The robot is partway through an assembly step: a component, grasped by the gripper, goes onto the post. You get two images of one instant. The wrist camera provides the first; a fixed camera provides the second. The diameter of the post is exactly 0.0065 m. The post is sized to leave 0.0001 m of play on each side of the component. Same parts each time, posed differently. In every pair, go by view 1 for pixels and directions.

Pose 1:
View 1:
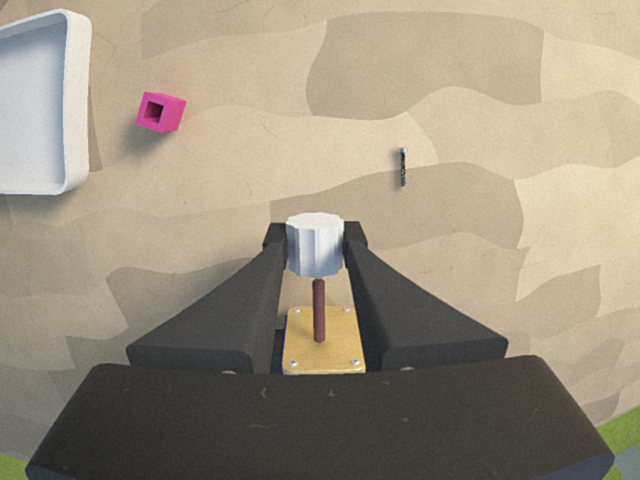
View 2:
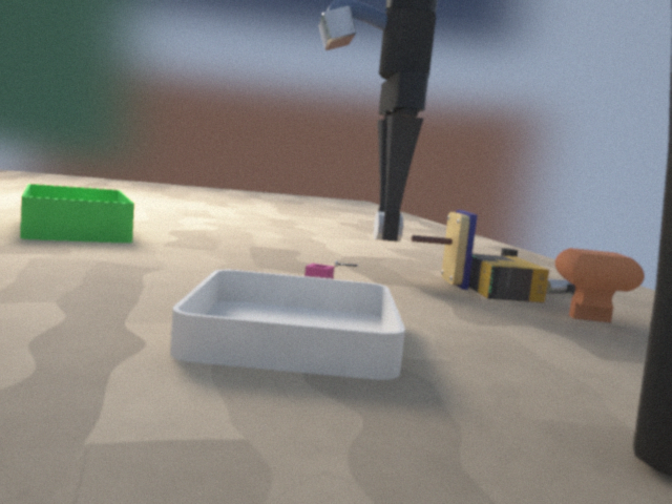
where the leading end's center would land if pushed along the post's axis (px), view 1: (315, 287)
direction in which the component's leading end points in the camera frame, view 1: [0.01, 0.94, 0.35]

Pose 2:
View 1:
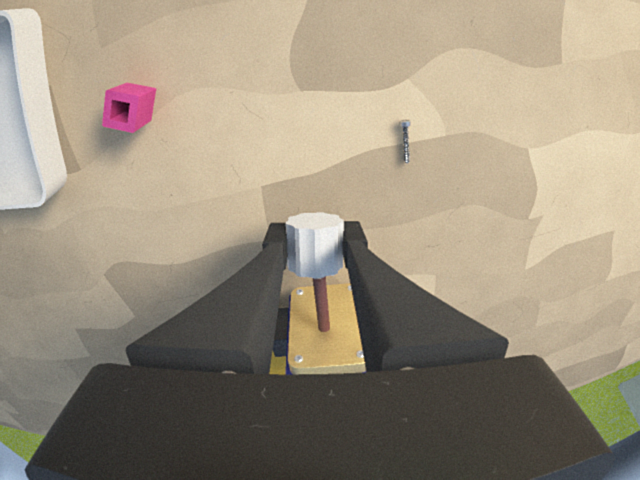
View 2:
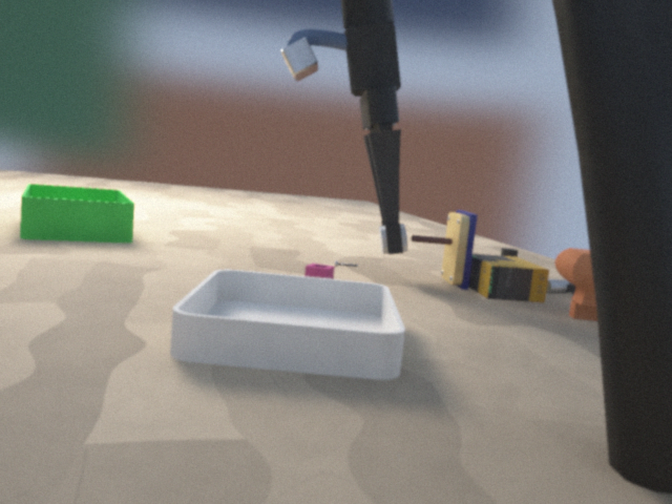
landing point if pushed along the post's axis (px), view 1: (316, 276)
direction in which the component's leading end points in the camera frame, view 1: [0.01, 0.94, 0.35]

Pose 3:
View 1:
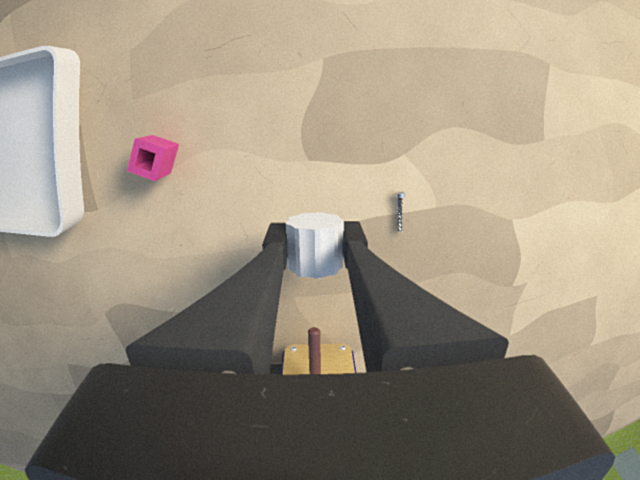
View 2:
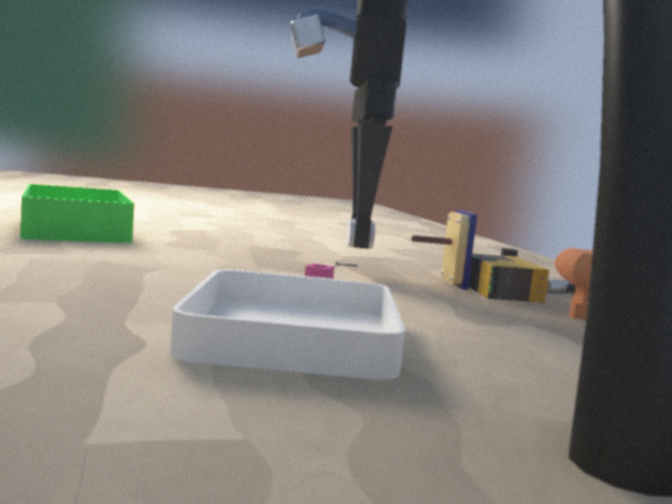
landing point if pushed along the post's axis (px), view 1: (316, 329)
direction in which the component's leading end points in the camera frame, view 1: [0.01, 0.94, 0.35]

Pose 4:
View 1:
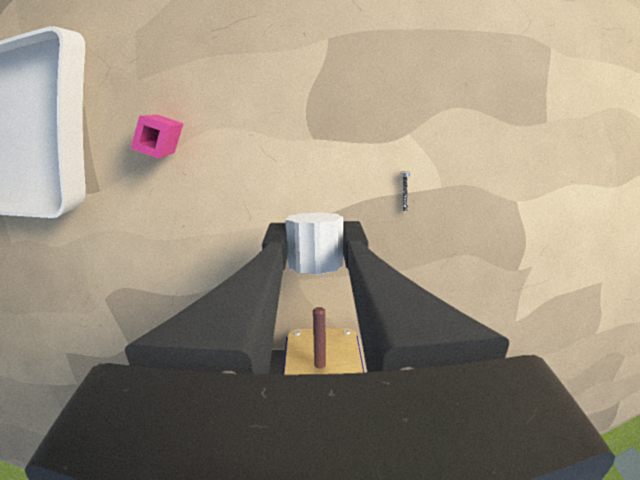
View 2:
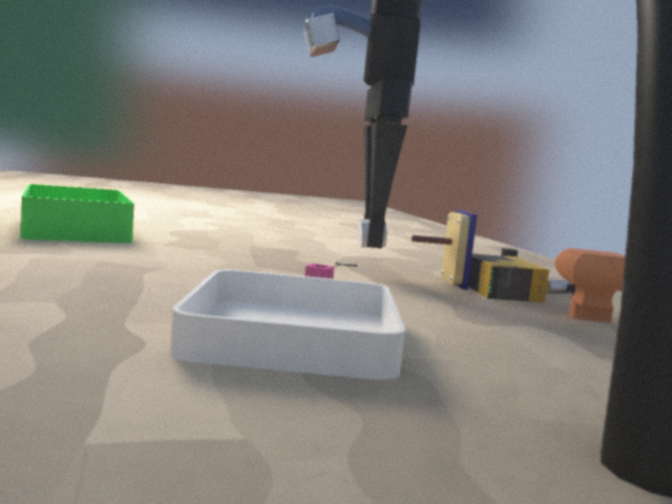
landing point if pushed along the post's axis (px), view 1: (316, 311)
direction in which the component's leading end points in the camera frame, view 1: [0.02, 0.97, 0.24]

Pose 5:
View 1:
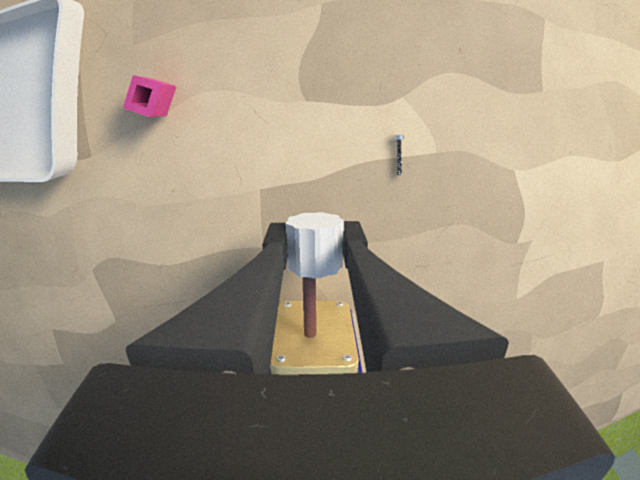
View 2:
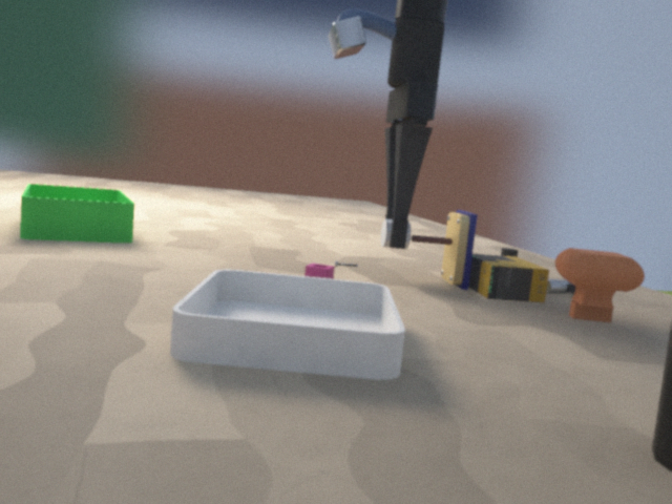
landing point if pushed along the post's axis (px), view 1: (315, 272)
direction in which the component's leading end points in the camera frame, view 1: [0.01, 0.94, 0.35]

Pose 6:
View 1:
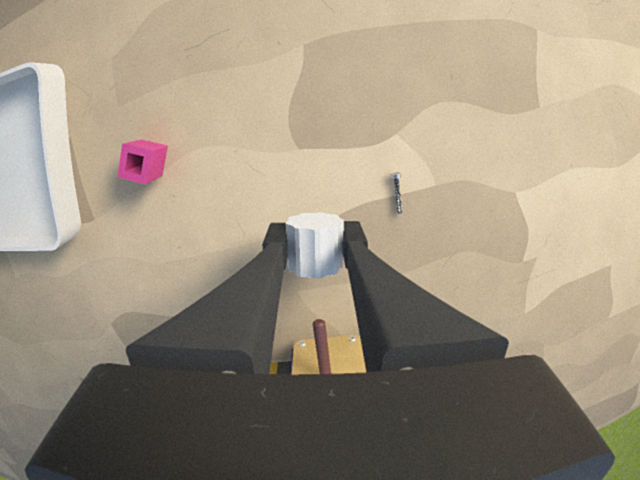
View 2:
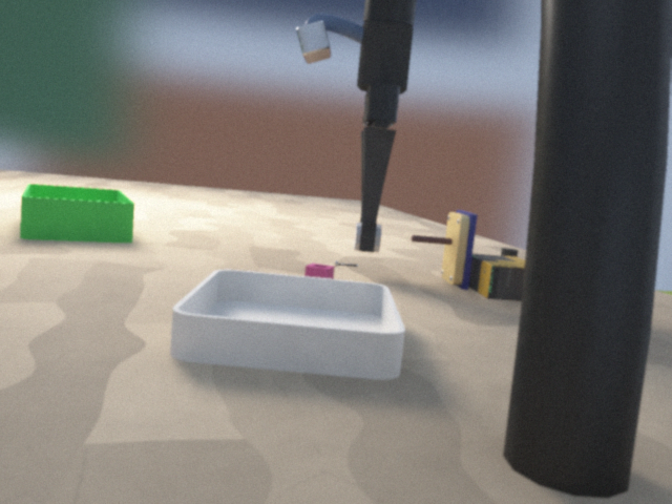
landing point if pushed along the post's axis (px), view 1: (321, 317)
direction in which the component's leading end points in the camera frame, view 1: [0.01, 0.94, 0.35]
